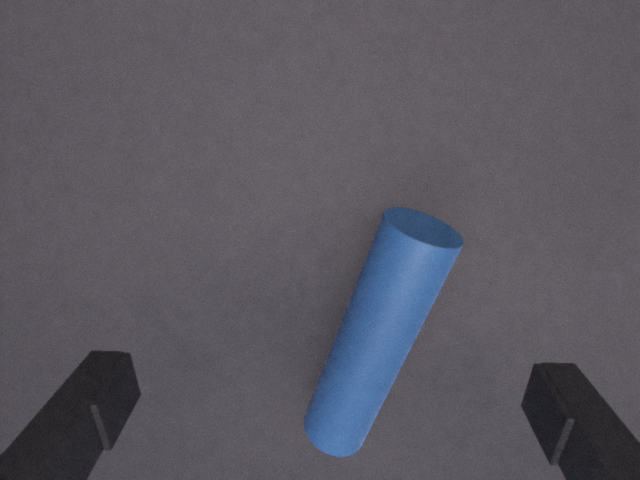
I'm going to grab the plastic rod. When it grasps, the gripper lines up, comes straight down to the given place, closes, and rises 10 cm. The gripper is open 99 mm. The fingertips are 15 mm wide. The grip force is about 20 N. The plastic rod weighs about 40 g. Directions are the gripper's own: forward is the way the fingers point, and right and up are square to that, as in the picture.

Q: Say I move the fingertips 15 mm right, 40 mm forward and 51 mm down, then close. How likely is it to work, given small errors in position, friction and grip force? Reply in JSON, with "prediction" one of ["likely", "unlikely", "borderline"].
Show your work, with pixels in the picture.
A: Open fingertips: [242, 395] and [493, 402]
Their height above the table: 7 mm
Way in: clear.
The fingers overlap it by 18 mm from their tips.
Width at the pads: 27 mm
Once gripped, the pads press on it about 5° from head-on.
Weight: about 40 g
Center of mass: [372, 340], 36 mm horizontally from the middle of where it's gripped
The pads can hold that.
Answer: {"prediction": "likely"}
